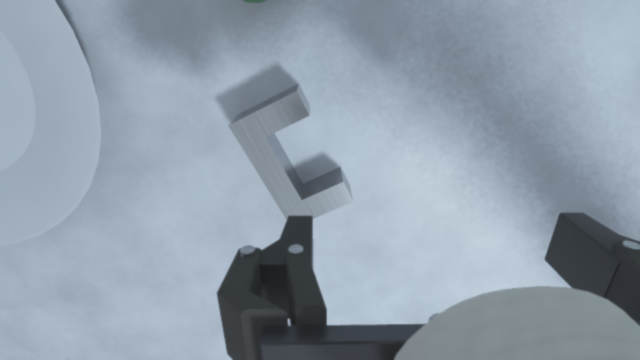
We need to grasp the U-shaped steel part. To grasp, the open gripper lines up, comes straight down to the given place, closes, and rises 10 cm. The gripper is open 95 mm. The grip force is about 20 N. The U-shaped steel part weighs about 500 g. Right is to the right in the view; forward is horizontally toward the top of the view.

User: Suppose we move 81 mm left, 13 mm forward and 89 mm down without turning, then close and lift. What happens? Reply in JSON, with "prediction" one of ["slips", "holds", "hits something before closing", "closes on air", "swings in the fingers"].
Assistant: {"prediction": "closes on air"}

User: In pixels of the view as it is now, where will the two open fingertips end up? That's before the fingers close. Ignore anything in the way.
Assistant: [180, 139] and [336, 137]

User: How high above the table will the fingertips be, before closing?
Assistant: 31 mm
